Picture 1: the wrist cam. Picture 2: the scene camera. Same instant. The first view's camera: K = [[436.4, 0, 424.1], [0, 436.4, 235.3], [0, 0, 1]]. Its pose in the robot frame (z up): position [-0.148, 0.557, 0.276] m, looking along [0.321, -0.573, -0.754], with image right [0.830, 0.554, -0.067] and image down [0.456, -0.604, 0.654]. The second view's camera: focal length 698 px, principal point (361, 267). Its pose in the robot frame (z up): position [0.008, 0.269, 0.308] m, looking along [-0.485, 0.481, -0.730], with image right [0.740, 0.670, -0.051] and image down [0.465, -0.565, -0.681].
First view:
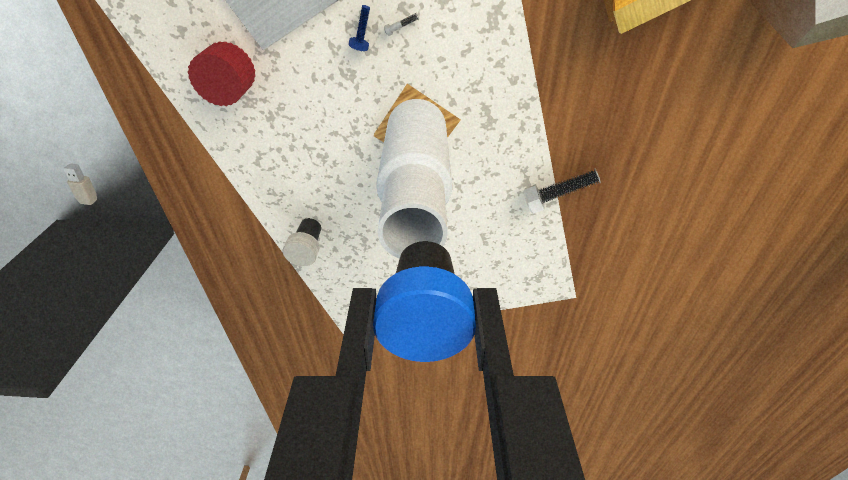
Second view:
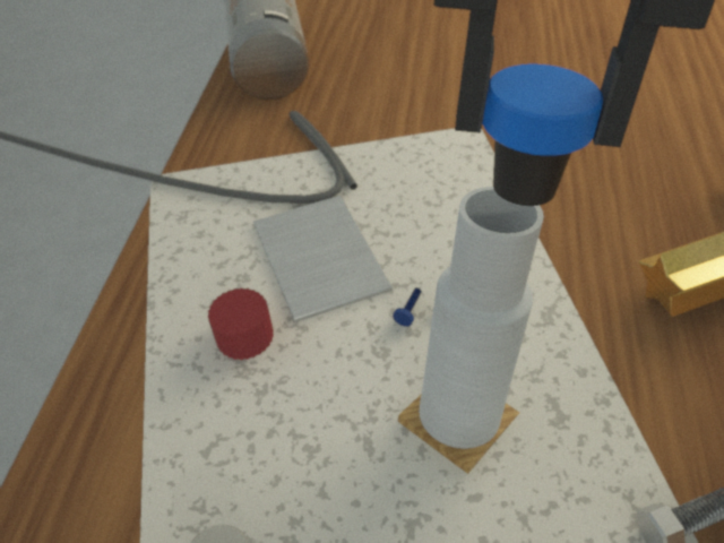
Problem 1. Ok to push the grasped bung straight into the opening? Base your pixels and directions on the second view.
No. Shift the grasped bung 6 mm left and 4 mm to the far side. Then push it straight in.
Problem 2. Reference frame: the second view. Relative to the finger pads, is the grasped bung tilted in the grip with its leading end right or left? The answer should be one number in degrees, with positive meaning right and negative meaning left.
+1
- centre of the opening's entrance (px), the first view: (412, 233)
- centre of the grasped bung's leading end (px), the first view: (425, 262)
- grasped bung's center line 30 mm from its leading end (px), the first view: (424, 312)
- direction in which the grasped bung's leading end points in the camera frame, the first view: [0.01, -0.58, 0.82]
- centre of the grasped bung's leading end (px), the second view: (524, 187)
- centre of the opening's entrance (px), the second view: (501, 210)
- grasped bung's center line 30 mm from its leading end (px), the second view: (540, 112)
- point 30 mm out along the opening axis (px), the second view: (515, 141)
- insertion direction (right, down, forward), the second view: [-0.03, 0.74, 0.67]
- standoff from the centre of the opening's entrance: 15 mm
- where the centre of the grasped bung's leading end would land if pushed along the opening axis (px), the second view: (516, 219)
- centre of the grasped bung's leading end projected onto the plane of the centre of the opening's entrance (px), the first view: (425, 242)
